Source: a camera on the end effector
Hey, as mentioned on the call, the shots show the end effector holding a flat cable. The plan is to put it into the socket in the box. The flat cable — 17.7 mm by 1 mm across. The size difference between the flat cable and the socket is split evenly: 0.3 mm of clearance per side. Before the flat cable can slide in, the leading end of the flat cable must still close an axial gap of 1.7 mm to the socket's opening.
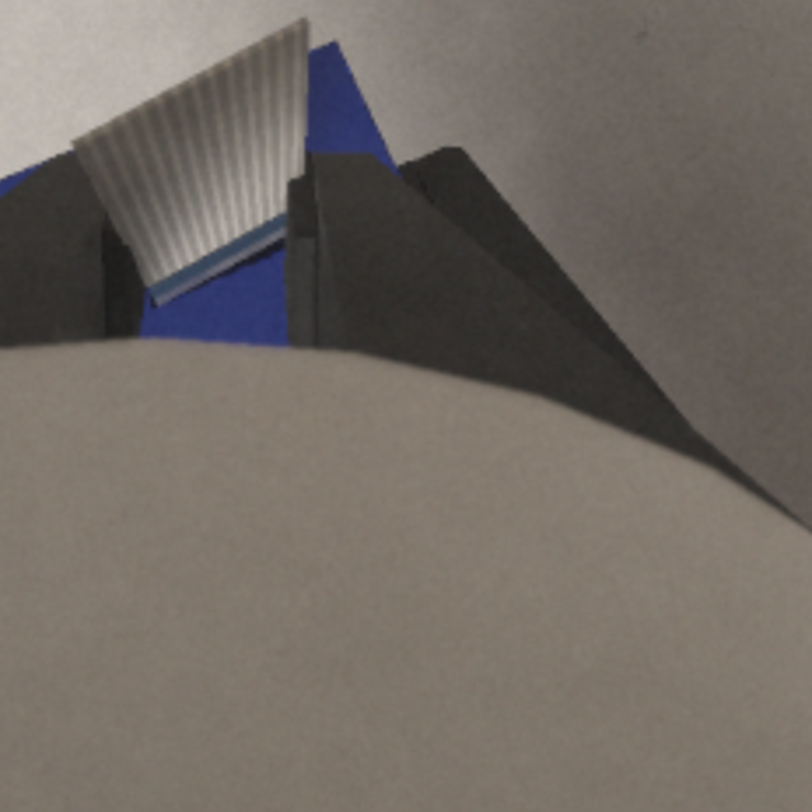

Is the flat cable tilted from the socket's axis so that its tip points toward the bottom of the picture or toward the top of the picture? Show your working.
Tip at (228, 261)
50 mm back along its center line: (199, 119)
If it were straight, that would be at (250, 177)
The difference has a component of 58.4 px toward the top of the picture
At about 13.81 px/mm, that's 58.4 / 13.81 = 4.2 mm
Its rear end leans asin(4.2 / 50) = 5° that way, so its tip points toward the bottom of the picture
Answer: down
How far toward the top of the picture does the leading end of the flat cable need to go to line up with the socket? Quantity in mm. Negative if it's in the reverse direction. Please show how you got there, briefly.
Tip at (228, 261), socket at (228, 265)
Gap along the axis ≈ 1.7 mm
Pushed straight in, it lands at (228, 263)
Its miss has a component of 1.7 px toward the top of the picture
Scale that way ≈ 9.32 px/mm
Offset = 1.7 / 9.32 = 0.2 mm
Answer: -0.2
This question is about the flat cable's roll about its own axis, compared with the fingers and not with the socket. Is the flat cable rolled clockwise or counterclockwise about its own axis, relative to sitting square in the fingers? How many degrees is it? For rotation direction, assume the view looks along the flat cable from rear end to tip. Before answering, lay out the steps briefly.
Across its tip, its midline runs from (155, 302) to (300, 221)
Square in the fingers, that would run from (145, 262) to (311, 261)
So it's rolled about 29° counterclockwise
Answer: counterclockwise, 29°
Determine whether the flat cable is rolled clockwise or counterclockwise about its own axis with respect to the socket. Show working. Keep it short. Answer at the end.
Across its tip, its midline runs from (155, 302) to (300, 221)
Matched to the socket, that would run from (152, 295) to (304, 228)
So it's rolled about 5° counterclockwise
Answer: counterclockwise
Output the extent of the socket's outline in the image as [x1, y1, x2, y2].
[147, 225, 307, 305]
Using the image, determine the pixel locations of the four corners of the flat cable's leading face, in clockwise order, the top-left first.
(153, 298), (298, 217), (302, 225), (157, 306)
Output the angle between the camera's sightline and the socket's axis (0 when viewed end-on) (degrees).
7°
